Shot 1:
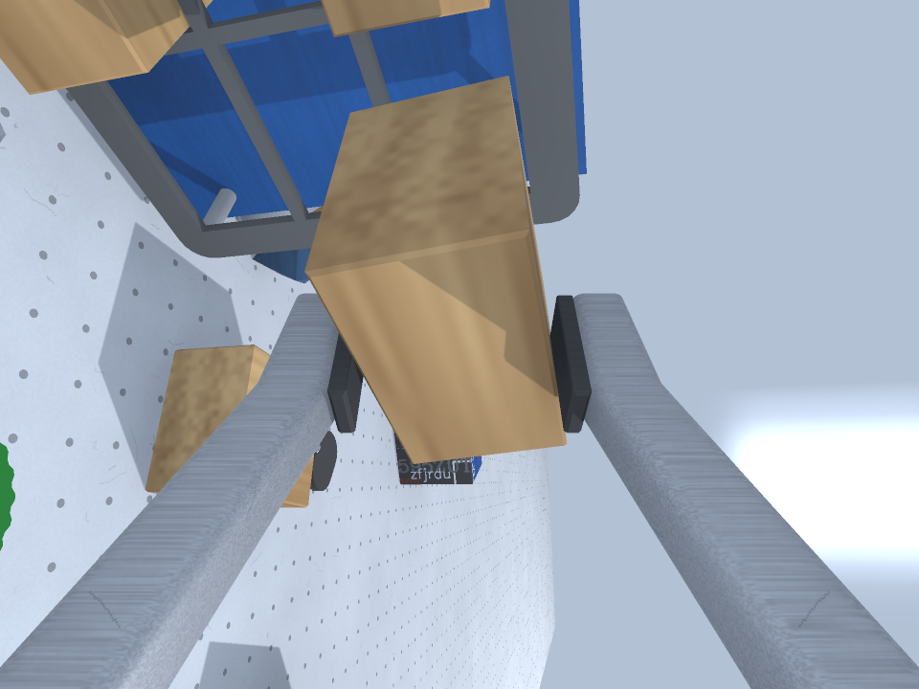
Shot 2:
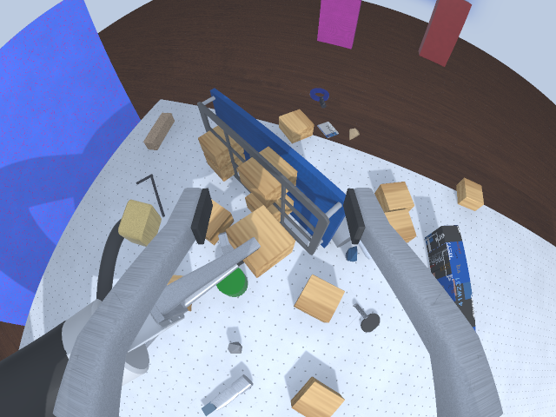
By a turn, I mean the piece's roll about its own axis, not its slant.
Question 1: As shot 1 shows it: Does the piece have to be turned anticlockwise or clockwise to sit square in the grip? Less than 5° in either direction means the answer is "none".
Clockwise
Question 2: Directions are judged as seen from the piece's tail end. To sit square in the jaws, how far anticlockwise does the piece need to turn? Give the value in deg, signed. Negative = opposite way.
-13
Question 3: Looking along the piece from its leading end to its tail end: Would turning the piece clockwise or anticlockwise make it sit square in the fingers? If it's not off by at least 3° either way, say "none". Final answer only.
Anticlockwise
